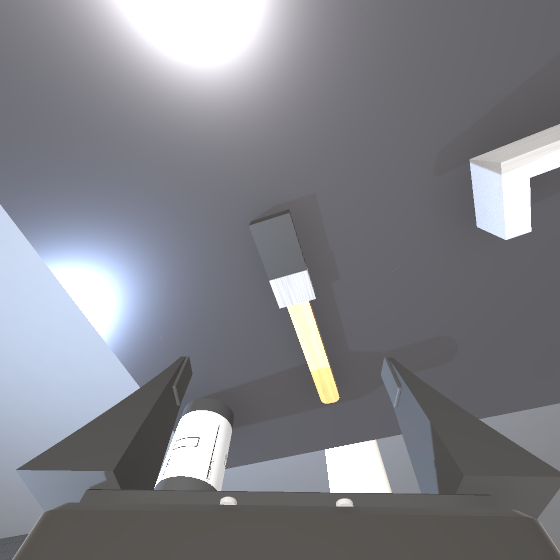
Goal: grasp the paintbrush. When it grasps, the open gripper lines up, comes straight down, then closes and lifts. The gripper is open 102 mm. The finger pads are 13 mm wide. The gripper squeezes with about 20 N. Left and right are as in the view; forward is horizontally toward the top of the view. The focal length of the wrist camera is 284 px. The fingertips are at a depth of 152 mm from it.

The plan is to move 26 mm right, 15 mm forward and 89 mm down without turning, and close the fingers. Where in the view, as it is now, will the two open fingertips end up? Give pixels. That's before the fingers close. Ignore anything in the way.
(254, 271) and (383, 270)

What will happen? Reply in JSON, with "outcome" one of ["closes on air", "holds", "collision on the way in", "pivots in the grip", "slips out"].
{"outcome": "holds"}

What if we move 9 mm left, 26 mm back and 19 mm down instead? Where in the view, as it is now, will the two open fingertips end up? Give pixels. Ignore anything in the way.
(191, 374) and (352, 375)

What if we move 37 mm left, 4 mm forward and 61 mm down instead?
(165, 300) and (306, 300)

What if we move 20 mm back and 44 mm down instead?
(213, 342) and (358, 342)

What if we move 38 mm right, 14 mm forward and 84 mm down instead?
(269, 275) and (401, 274)

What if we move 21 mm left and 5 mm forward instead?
(150, 357) and (342, 358)

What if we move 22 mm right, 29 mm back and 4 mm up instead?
(234, 409) and (415, 411)

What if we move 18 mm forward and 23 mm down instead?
(198, 314) and (375, 314)

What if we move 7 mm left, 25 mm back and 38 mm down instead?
(202, 353) and (349, 354)
